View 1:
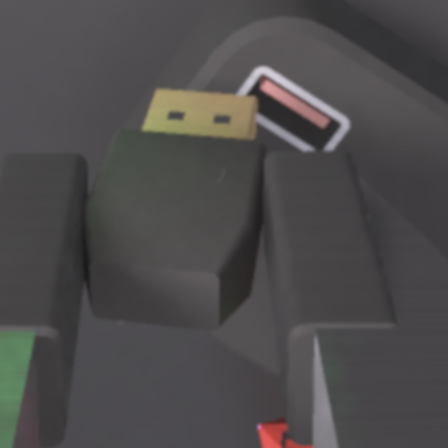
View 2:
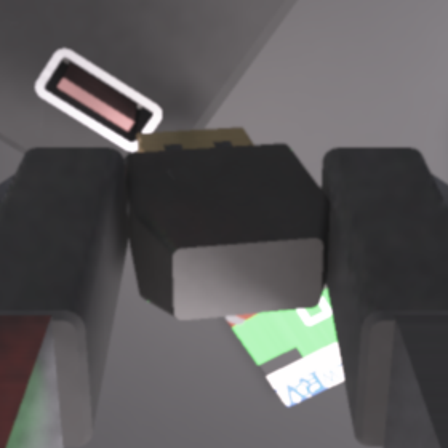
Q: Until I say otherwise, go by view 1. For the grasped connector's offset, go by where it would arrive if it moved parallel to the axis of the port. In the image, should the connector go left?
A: No
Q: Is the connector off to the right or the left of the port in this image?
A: The left
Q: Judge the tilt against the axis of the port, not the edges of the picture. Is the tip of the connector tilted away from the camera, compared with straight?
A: No
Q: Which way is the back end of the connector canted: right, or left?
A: It's canted left.
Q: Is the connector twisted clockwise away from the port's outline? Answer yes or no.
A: No
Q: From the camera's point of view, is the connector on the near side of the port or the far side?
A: The near side.
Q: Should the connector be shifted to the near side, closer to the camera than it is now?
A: No
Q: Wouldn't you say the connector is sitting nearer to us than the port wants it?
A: Yes
